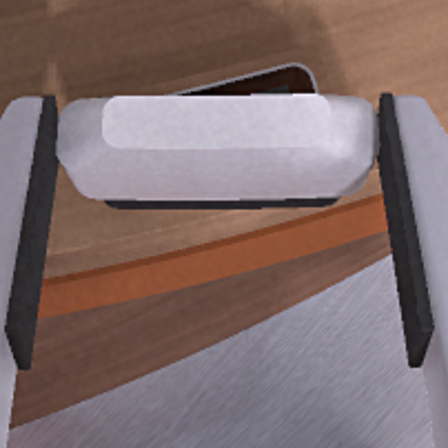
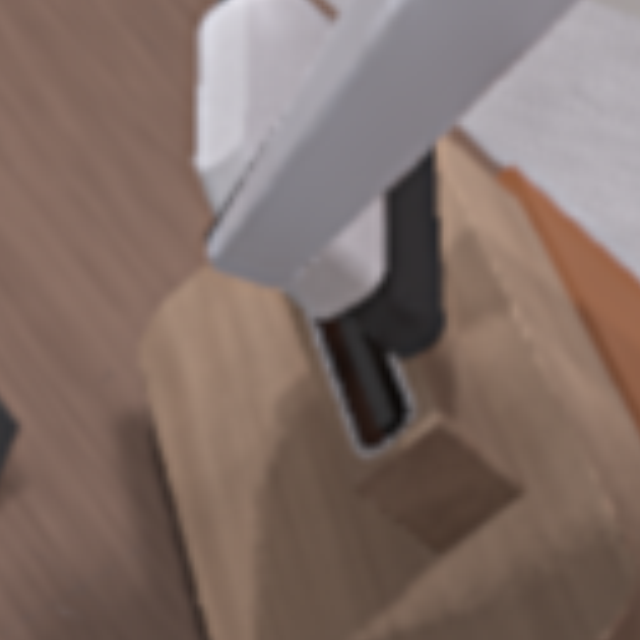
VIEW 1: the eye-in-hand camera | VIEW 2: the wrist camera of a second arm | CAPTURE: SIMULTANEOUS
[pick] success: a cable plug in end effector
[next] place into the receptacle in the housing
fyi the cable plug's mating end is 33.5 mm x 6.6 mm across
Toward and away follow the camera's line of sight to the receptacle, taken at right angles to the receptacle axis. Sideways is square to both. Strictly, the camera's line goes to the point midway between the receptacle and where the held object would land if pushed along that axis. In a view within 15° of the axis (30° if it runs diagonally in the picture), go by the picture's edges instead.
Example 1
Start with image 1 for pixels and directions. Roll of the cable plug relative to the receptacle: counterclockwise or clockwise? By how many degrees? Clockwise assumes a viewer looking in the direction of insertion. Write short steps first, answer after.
Across its leading end, its midline runs from [101, 186] to [341, 183]
Matched to the receptacle, that would run from [104, 215] to [335, 155]
So it's rolled about 15° clockwise
So: 15° clockwise

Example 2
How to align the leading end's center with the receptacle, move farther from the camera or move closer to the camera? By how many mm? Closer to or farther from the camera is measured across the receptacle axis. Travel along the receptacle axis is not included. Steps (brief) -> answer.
Image 1: leading end at [221, 187], receptacle at [204, 111]
Image 2: leading end at [417, 245], receptacle at [356, 351]
Let g be the gap along the axis, d the offset away from image 1's camera, and s the offset to the right in image 1
s ≈ 1.8 mm
In image 1 it looks -11.1 mm out along the axis: 0.31 g + 0.95 d - 0.02 s = -11.1
In image 2 it looks 2.5 mm out along the axis: 0.83 g + 0.27 d + 0.48 s = 2.5
Solving: g = 6.4 mm, d = -13.7 mm
So: 13.7 mm farther
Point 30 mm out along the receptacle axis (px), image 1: [199, 37]
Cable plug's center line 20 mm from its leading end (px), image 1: [218, 149]
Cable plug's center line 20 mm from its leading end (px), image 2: [296, 142]
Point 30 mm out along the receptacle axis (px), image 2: [174, 203]
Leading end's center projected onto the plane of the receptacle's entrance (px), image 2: [455, 277]
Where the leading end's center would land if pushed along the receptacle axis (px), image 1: [221, 197]
